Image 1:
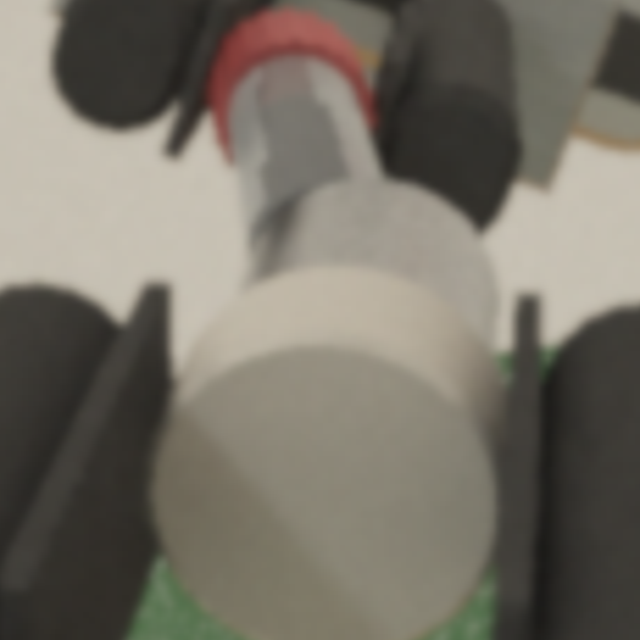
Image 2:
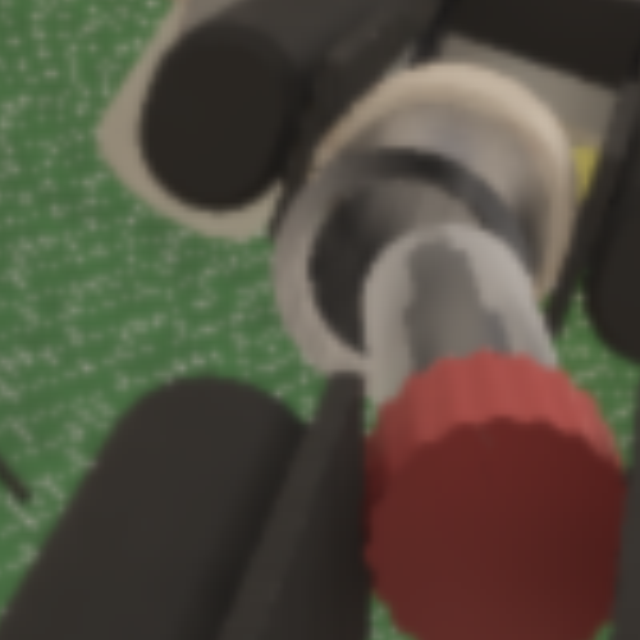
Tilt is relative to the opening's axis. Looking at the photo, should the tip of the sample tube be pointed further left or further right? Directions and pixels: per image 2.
It should be pointed further right.

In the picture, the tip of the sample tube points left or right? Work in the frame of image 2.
left

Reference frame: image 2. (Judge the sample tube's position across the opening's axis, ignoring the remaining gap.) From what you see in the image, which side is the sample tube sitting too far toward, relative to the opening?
The right

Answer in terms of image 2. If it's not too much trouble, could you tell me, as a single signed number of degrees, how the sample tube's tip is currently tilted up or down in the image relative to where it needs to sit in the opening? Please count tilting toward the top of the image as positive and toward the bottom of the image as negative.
+3°
